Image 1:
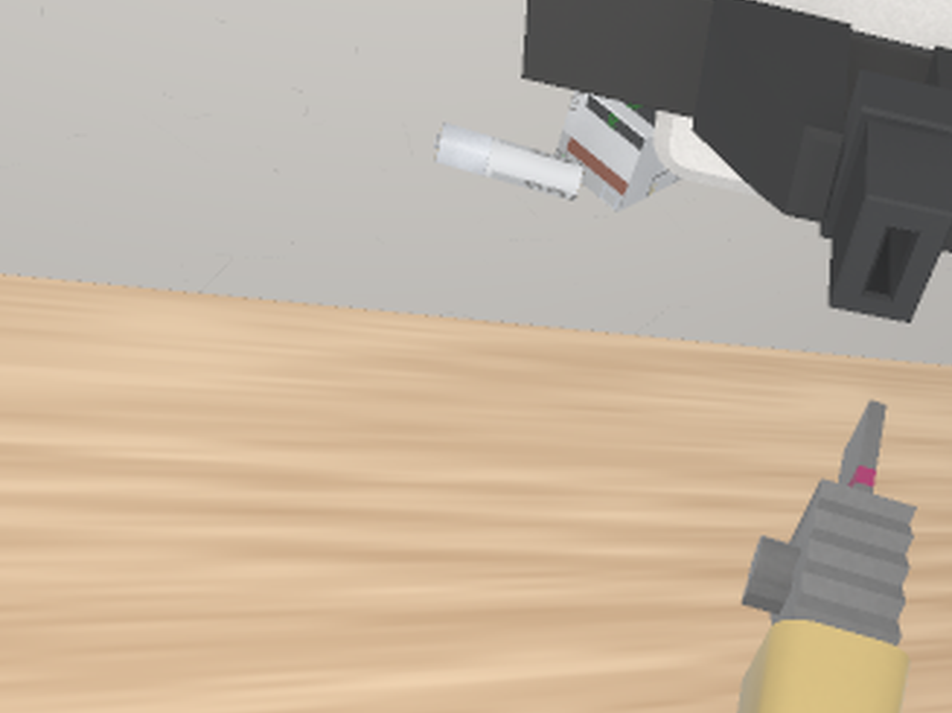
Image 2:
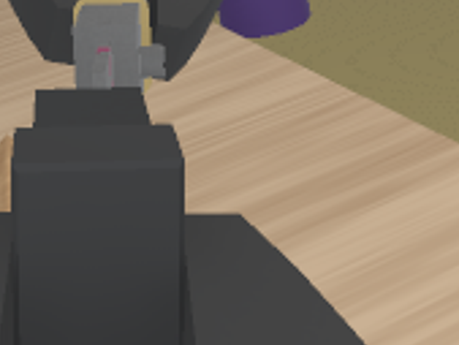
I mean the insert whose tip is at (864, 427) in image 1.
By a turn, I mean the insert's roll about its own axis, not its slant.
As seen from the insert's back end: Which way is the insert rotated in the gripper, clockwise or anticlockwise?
Clockwise
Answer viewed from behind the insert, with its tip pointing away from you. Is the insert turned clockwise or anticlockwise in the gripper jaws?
Clockwise
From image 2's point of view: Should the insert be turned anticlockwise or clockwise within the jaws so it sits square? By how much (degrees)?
14 deg clockwise
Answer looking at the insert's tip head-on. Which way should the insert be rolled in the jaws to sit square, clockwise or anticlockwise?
Clockwise
